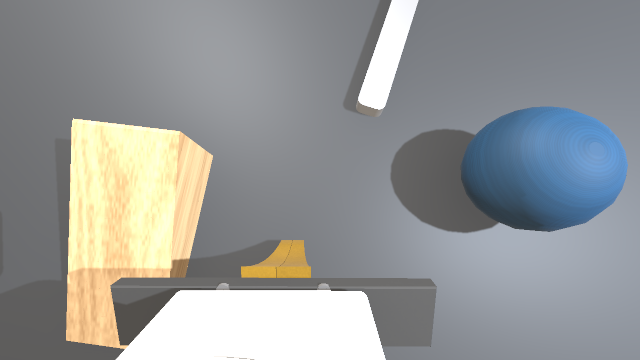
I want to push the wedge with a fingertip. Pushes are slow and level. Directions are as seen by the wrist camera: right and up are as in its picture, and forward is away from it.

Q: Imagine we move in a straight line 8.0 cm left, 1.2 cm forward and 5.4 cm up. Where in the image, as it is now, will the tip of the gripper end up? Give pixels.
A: [167, 152]

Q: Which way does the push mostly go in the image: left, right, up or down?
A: left

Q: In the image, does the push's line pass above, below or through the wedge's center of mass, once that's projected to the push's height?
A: Above it

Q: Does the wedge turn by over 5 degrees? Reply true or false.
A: true

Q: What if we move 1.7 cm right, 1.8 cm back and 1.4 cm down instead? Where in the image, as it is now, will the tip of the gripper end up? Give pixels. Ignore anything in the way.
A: [322, 280]

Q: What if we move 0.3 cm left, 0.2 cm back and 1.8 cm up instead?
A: [288, 213]

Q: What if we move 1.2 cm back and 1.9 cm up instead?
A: [290, 212]
